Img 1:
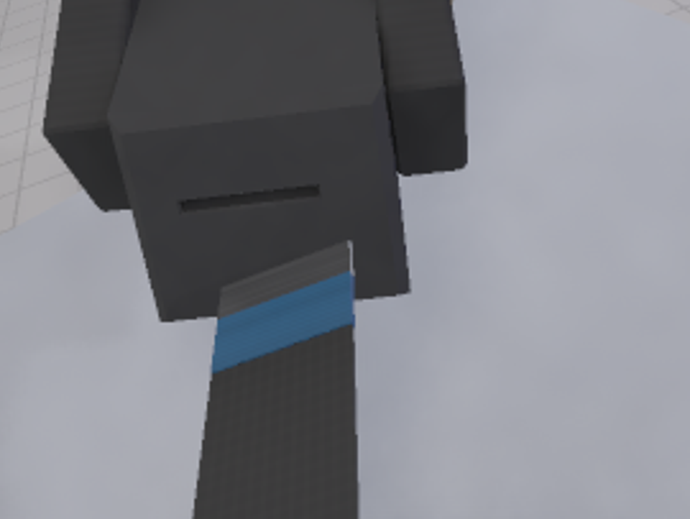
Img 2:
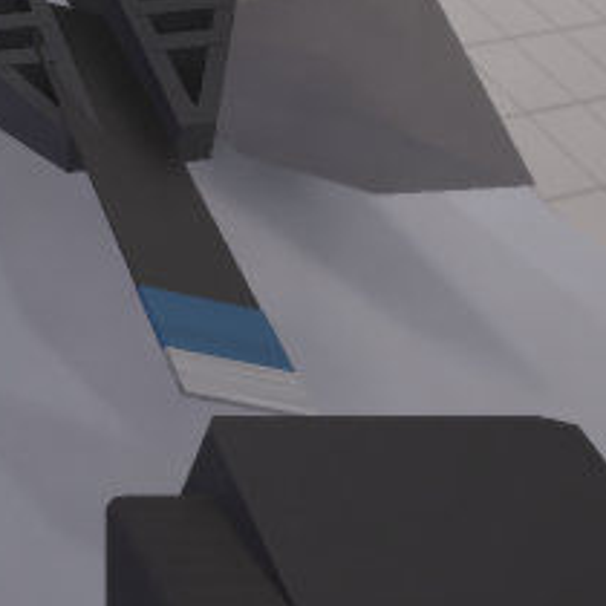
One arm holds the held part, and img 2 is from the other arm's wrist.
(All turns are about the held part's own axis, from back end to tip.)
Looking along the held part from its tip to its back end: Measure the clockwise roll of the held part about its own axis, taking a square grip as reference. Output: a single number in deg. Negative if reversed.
26

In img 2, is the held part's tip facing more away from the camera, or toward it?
toward

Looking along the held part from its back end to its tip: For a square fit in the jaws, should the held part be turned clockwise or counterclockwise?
clockwise

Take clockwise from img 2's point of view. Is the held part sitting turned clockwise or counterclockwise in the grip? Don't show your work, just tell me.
clockwise

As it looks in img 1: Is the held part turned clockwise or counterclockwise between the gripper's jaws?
counterclockwise
